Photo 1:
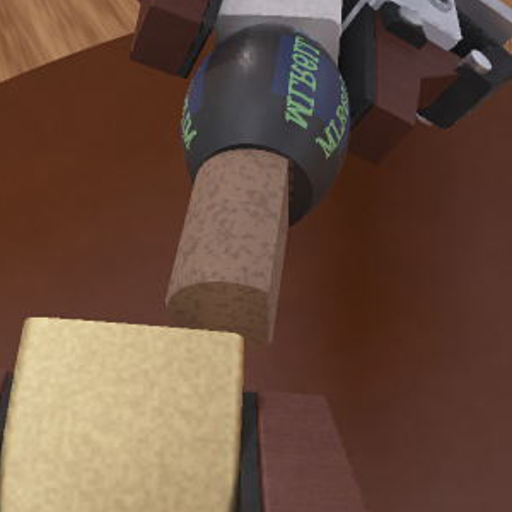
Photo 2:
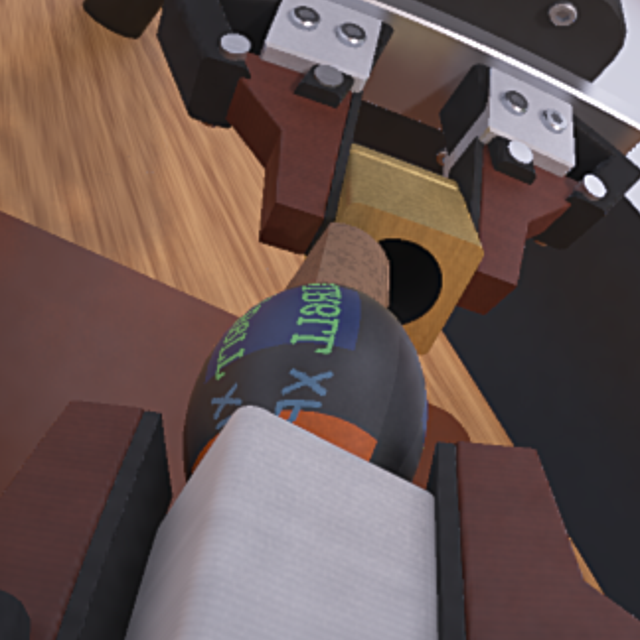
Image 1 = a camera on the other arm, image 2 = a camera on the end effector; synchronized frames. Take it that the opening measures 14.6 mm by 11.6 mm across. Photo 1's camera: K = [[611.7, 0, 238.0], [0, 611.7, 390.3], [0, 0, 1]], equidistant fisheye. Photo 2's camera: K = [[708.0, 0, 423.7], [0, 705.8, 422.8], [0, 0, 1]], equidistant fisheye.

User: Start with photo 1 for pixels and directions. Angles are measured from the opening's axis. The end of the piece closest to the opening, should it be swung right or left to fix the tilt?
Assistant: It should be swung right.

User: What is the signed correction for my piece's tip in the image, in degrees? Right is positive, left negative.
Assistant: 6°

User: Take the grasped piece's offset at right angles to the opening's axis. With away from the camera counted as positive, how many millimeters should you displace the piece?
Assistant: 2.4 mm

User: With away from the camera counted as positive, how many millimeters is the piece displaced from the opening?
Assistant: -2.4 mm

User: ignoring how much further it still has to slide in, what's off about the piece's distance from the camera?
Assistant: it's too close

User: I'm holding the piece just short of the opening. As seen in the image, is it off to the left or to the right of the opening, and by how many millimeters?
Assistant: To the right, 9.4 mm

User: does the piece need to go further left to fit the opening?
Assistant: yes
